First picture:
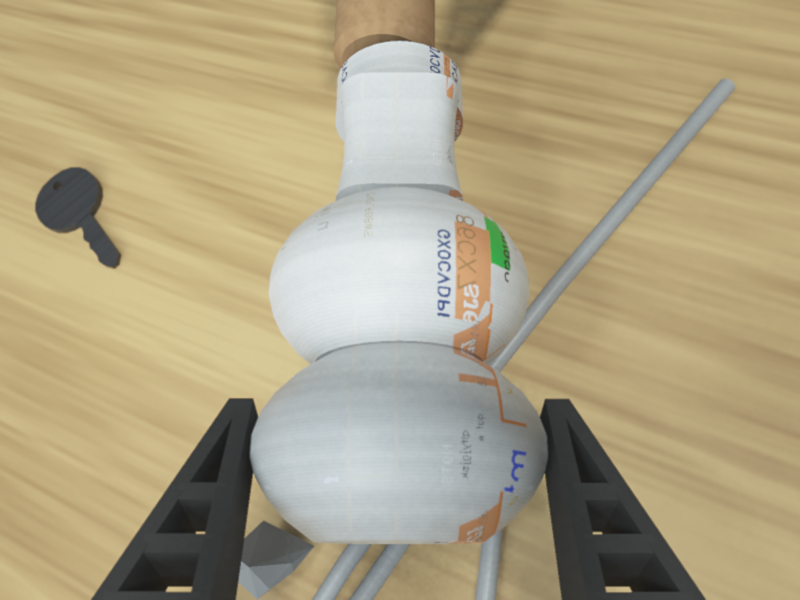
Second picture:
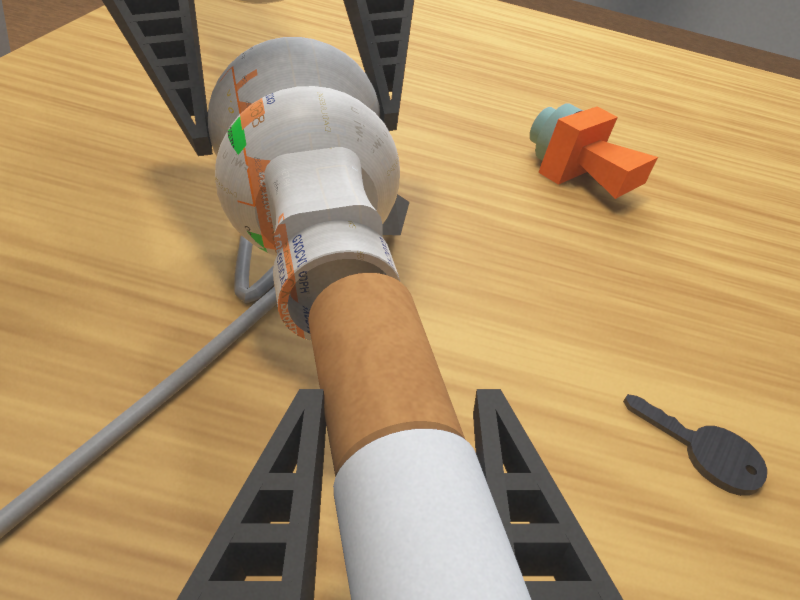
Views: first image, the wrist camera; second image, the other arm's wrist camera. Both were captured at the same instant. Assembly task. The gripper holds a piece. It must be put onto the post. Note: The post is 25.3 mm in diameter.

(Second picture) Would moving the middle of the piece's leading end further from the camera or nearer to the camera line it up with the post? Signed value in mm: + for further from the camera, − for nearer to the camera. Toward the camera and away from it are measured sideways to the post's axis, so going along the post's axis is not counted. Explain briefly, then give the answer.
The second picture: leading end at (341, 300), post at (360, 310)
The first picture: leading end at (399, 85), post at (384, 62)
Let g be the gap along the axis, d the offset away from the second picture's camera, and s the offset to the right in the second picture
s ≈ -4.0 mm
In the second picture it looks 3.7 mm out along the axis: 0.65 g - 0.76 d - 0.01 s = 3.7
In the first picture it looks 5.0 mm out along the axis: 0.8 g + 0.6 d - 0.05 s = 5.0
Solving: g = 5.9 mm, d = 0.2 mm
Final answer: -0.2
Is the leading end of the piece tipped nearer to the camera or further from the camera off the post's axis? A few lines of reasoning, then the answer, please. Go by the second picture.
Leading end at (341, 300)
50 mm back along its center line: (312, 188)
If it were straight, that would be at (316, 197)
The difference has a component of 10.2 px nearer to the camera
At about 2.94 px/mm, that's 10.2 / 2.94 = 3.5 mm
Its tail end leans asin(3.5 / 50) = 4° that way, so its leading end points further from the camera
Final answer: Further
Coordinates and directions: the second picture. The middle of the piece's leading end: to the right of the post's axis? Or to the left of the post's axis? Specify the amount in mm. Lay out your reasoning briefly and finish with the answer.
Leading end at (341, 300), post at (360, 310)
Gap along the axis ≈ 5.9 mm
Pushed straight on, it lands at (344, 315)
Its miss has a component of 16.7 px to the left
Scale that way ≈ 4.22 px/mm
Offset = 16.7 / 4.22 = 4.0 mm
Final answer: Left, 4.0 mm
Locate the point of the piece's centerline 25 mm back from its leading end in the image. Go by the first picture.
(399, 172)
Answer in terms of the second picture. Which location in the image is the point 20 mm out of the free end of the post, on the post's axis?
(347, 262)
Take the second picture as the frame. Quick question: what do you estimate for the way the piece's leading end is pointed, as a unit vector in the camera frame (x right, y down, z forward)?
[0.23, 0.67, -0.71]
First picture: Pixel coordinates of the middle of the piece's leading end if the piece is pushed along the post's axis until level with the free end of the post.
(400, 65)
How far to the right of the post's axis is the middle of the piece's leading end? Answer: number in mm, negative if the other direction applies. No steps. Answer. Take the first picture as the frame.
3.9
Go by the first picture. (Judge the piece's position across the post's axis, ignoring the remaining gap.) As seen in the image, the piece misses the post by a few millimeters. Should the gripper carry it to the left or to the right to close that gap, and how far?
To the left, 3.9 mm
